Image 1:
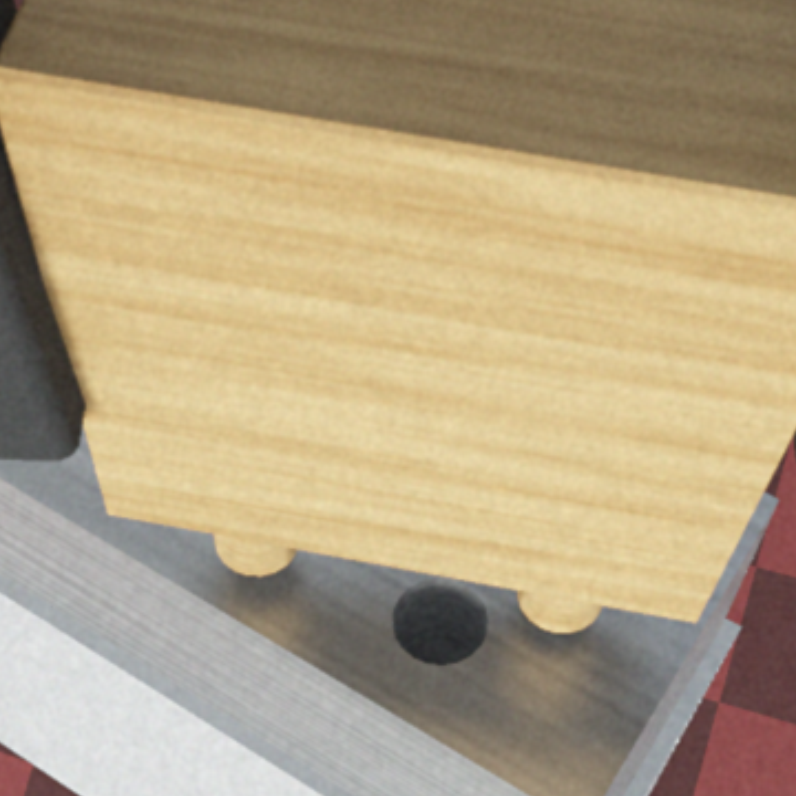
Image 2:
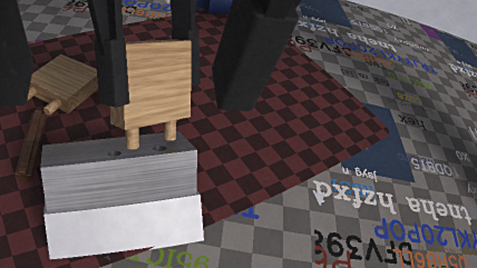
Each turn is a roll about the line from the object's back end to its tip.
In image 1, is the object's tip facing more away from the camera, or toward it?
Away

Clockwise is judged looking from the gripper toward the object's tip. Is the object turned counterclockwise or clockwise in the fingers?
Clockwise
